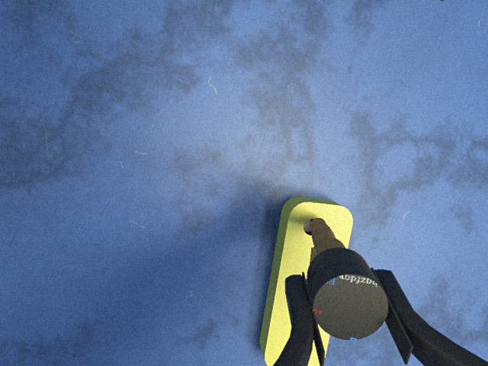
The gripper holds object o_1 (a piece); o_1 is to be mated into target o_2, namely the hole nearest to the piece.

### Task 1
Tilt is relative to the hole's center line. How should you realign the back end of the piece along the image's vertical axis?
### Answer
Tilt it up
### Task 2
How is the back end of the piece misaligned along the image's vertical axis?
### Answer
Tilted down
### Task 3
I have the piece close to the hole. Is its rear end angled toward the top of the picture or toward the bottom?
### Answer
Bottom
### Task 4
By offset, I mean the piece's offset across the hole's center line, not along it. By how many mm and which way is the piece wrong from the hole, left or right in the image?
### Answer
2.1 mm right
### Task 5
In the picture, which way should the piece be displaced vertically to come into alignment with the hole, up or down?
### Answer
Down
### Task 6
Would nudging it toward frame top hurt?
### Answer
Yes
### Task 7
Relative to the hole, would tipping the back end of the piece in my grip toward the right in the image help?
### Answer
Yes
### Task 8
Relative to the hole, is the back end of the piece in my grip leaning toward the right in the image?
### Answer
No
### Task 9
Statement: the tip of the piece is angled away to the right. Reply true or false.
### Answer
true
